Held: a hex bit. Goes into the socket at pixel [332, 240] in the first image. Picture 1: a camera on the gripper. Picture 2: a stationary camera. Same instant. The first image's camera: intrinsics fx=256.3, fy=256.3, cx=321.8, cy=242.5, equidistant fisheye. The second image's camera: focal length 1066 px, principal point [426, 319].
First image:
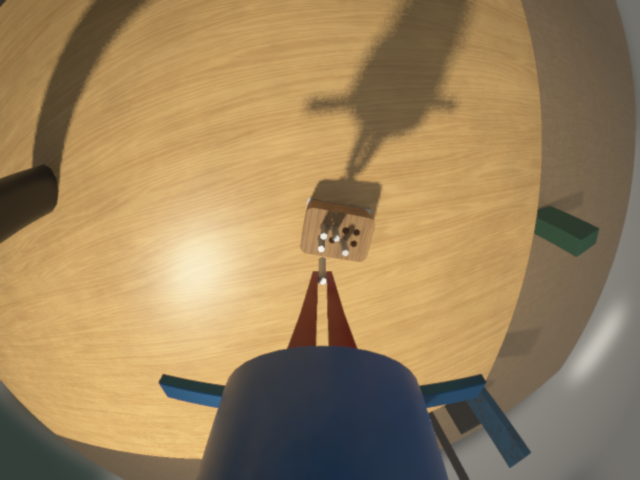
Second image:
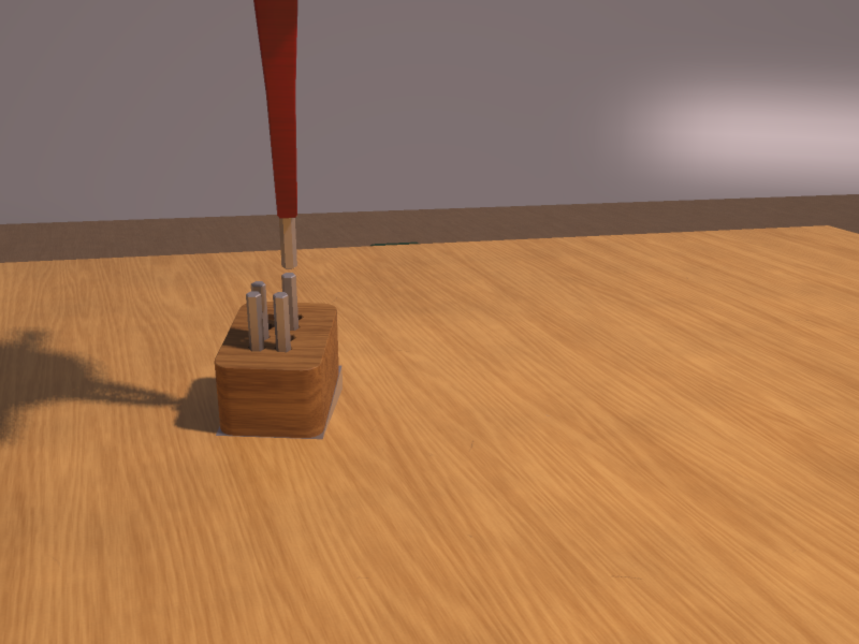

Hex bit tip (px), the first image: [322, 260]
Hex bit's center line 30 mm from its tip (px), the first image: [322, 279]
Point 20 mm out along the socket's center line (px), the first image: [333, 248]
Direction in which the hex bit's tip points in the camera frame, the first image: [0.00, -0.37, 0.93]
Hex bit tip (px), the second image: [289, 266]
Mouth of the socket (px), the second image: [287, 337]
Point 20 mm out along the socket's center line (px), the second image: [285, 295]
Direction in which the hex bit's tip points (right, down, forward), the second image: [-0.01, 0.90, 0.44]
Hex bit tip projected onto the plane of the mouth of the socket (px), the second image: [293, 346]
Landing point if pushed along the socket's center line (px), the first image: [322, 242]

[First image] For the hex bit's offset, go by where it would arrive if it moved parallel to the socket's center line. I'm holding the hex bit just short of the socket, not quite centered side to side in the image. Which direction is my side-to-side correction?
Rightward.

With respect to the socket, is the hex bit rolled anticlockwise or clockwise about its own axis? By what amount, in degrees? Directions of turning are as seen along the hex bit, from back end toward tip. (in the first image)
Can't tell exactly from this view: somewhere between 5° clockwise and 29° anticlockwise. A closer look or another angle would help.
